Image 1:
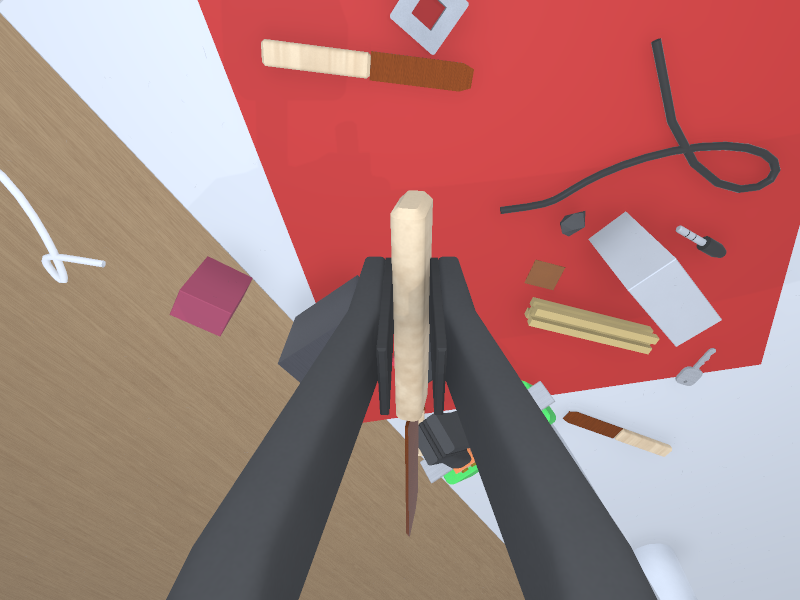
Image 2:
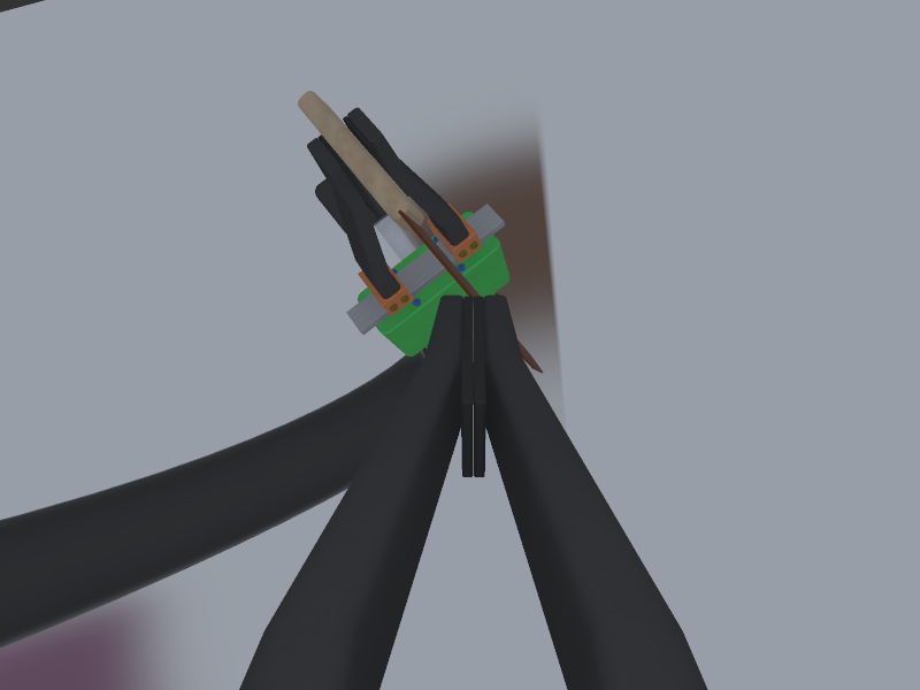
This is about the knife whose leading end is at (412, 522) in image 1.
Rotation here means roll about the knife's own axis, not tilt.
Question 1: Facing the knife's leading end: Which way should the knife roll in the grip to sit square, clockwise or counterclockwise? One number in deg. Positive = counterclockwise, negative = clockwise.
-12
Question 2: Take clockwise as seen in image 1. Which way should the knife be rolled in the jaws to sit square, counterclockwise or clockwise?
counterclockwise
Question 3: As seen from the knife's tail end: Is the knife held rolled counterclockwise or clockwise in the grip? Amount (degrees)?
clockwise, 12°
